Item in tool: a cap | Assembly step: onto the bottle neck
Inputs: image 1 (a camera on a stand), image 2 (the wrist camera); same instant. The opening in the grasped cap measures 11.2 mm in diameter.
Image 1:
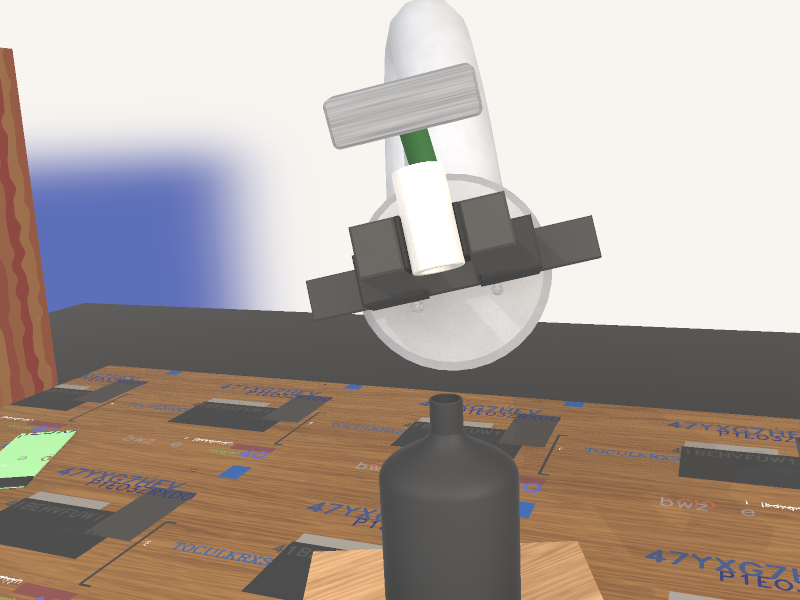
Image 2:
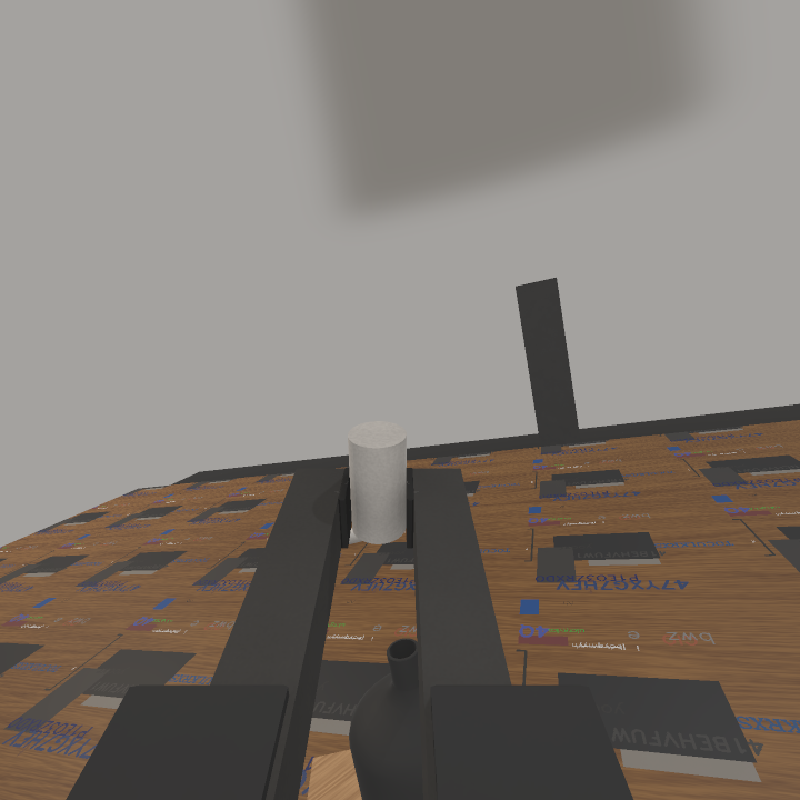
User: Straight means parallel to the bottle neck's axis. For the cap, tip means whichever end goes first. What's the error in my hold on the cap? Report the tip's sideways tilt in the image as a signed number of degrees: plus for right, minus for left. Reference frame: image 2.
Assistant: -8°
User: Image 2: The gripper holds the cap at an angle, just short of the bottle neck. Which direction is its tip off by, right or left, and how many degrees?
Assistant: Left, 8 degrees
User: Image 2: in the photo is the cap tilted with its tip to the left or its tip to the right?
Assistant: left
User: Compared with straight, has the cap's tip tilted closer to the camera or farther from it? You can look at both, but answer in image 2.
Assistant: Farther from the camera.
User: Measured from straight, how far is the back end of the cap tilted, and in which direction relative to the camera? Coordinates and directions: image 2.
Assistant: 17°, toward the camera
